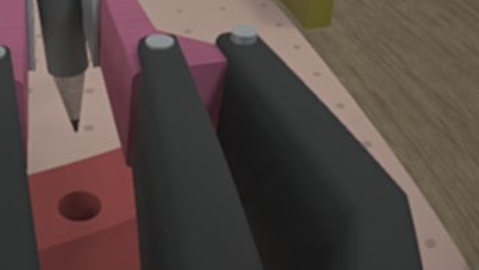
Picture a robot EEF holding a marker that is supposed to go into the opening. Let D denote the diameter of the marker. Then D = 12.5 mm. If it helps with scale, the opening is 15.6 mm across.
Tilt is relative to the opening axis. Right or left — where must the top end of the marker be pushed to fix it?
It must be pushed to the right.

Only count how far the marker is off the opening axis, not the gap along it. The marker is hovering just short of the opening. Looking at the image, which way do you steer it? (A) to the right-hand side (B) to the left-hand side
A

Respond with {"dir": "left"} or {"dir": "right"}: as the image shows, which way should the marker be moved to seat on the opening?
{"dir": "right"}

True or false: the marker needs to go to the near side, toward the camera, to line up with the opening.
True

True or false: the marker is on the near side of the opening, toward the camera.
False
